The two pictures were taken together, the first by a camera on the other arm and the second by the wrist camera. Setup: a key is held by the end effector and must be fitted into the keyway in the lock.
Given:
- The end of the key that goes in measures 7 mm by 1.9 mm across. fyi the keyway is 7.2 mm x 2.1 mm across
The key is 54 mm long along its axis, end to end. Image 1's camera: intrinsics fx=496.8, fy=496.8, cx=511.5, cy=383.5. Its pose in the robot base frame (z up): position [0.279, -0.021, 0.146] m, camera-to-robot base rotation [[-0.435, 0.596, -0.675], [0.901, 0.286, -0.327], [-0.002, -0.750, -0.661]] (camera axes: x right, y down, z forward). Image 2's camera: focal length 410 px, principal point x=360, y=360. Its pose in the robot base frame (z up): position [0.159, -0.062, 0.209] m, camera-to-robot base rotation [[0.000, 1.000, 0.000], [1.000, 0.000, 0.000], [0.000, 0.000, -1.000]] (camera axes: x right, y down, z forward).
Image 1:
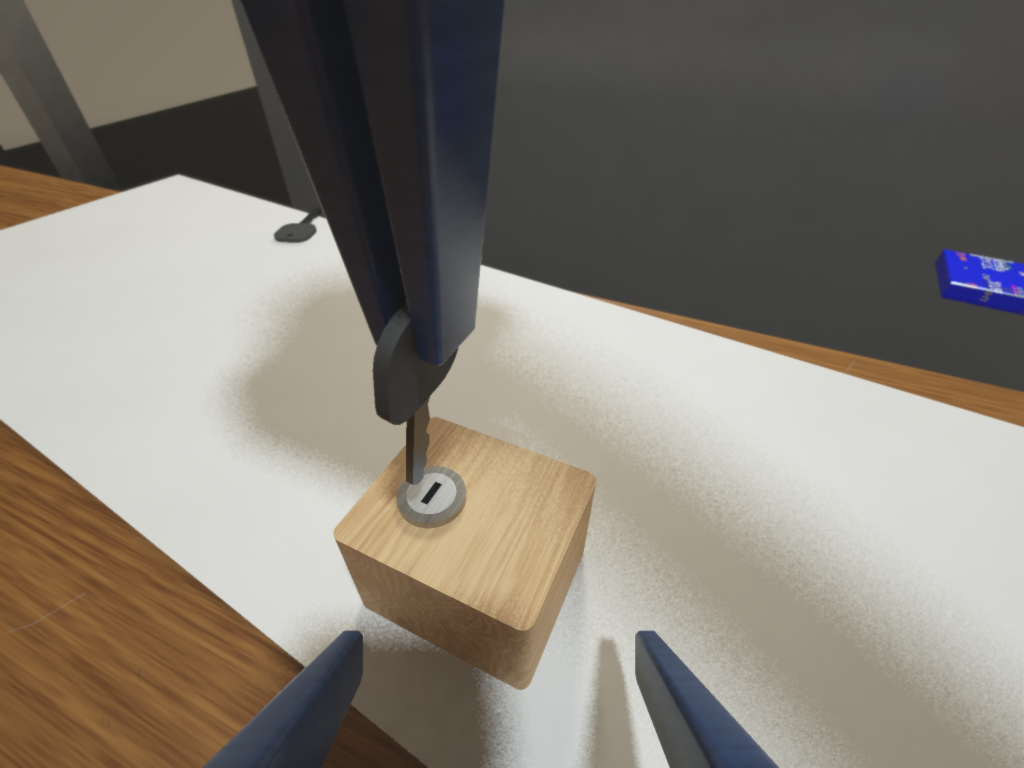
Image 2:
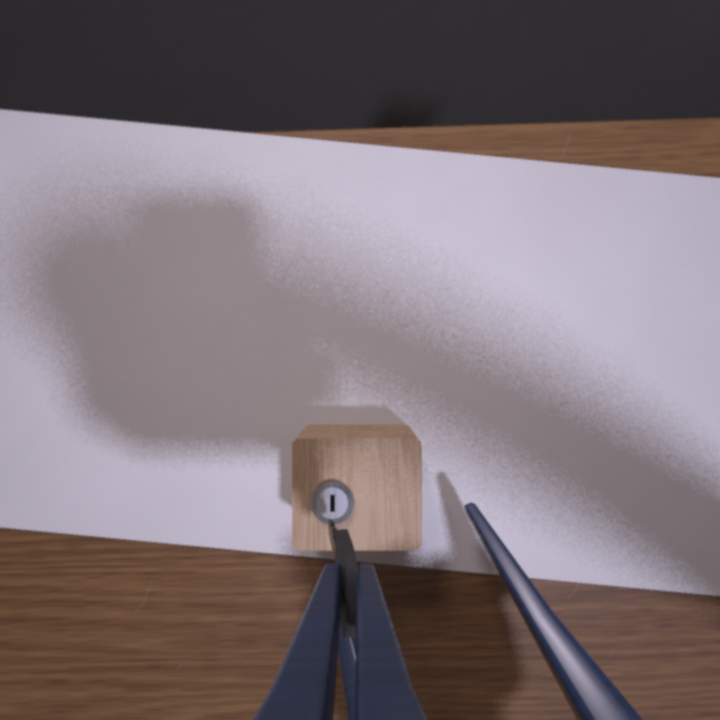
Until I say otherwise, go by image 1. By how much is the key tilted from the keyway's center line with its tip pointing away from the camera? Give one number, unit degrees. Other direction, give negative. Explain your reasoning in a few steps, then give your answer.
If it were straight, the key would be seen about 39° from end-on
It's seen about 33° from end-on
Its rear end leans 39 - 33 = 6° toward the camera, so its tip points away from the camera
Final answer: 6
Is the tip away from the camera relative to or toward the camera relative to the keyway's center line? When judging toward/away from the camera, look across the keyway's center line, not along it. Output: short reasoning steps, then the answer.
Image 1: tip at x=417, y=479, keyway at x=431, y=492
Image 2: tip at x=330, y=522, keyway at x=332, y=503
Let g be the gap along the axis, d the offset away from image 1's camera, and s the offset to the right in image 1
s ≈ -2.7 mm
In image 1 it looks 3.9 mm out along the axis: 0.6 g + 0.8 d + 0.01 s = 3.9
In image 2 it looks 7.1 mm out along the axis: 0.34 g - 0.57 d - 0.75 s = 7.1
Solving: g = 10.3 mm, d = -2.8 mm
Final answer: Toward
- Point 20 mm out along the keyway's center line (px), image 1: x=422, y=441
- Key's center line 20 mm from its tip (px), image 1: x=419, y=427
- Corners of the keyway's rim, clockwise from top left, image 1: x=435, y=481, x=442, y=484, x=427, y=504, x=420, y=501
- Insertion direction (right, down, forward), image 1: [0.00, 0.75, 0.66]
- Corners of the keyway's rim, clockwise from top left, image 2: x=329, y=494, x=335, y=494, x=335, y=511, x=329, y=511
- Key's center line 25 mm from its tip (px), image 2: x=338, y=552
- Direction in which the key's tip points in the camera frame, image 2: [-0.18, 0.00, 0.98]
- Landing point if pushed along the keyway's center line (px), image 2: x=332, y=512
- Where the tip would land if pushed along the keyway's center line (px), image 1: x=422, y=504
